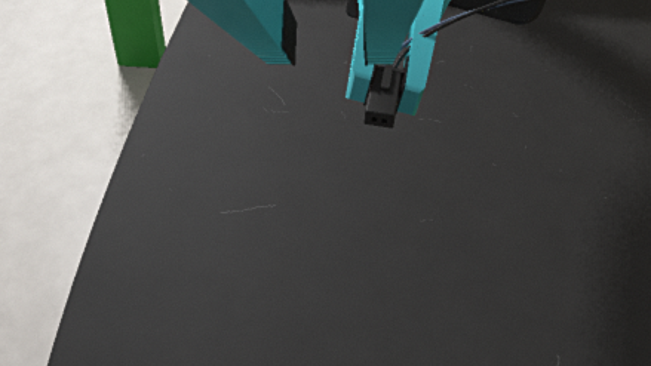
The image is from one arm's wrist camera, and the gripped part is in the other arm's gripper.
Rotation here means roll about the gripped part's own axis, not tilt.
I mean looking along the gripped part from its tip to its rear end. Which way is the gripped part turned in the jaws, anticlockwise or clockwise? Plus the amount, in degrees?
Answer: anticlockwise, 7.6°
